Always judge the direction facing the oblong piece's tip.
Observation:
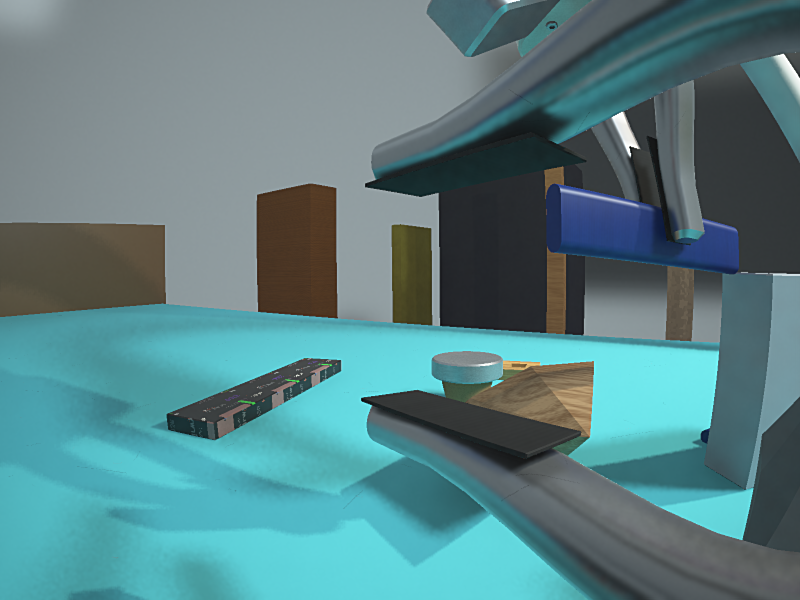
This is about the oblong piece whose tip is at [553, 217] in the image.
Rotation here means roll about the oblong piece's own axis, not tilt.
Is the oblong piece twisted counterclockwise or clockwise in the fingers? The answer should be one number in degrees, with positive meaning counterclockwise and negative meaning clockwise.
-9.3
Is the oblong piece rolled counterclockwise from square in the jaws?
no
